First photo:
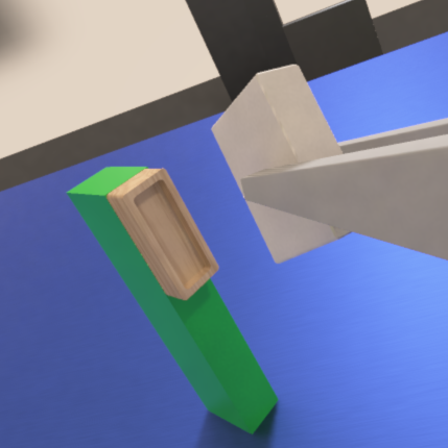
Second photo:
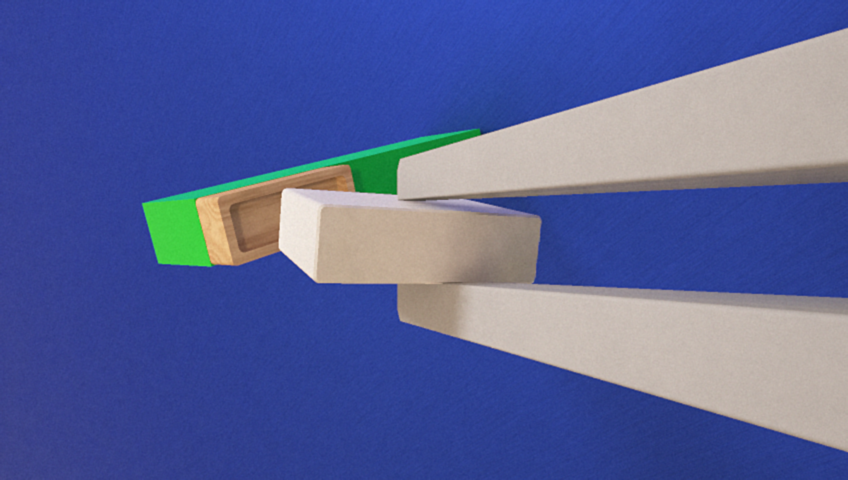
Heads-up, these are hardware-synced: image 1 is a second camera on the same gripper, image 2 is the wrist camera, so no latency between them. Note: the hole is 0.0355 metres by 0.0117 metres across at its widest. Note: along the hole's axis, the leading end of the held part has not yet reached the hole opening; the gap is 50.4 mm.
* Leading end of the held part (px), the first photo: (261, 187)
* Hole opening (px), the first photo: (174, 235)
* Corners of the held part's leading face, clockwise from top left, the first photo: (209, 127), (247, 116), (311, 246), (275, 265)
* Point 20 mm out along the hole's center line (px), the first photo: (213, 241)
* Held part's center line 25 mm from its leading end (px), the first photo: (316, 147)
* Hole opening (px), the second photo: (296, 211)
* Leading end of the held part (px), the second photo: (378, 223)
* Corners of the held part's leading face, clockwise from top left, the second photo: (281, 187), (468, 199), (462, 255), (278, 251)
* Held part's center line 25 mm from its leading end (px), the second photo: (435, 247)
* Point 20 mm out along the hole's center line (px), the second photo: (347, 208)
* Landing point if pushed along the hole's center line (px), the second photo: (229, 227)
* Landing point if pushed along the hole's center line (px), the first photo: (147, 183)

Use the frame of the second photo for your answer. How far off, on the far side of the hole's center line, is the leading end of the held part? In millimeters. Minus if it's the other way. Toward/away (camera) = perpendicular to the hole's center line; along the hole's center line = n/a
-18.5

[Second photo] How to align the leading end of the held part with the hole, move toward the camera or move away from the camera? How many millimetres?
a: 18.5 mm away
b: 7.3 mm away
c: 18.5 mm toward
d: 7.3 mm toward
a

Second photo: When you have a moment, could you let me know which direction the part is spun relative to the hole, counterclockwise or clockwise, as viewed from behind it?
Clockwise

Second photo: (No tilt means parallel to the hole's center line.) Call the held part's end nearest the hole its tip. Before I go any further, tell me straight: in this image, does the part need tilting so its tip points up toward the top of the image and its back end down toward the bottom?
No

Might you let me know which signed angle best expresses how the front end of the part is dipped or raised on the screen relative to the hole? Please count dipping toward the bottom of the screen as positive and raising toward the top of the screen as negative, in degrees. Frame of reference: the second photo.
-8°

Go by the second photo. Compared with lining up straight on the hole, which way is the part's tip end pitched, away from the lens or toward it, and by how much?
Away from the lens, 24°

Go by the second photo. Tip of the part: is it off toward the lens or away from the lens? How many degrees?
Away from the lens, 24°

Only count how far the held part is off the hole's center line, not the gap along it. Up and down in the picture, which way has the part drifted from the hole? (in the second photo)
Down

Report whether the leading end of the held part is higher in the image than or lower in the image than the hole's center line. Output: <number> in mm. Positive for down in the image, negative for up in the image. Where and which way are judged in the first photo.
-14.8
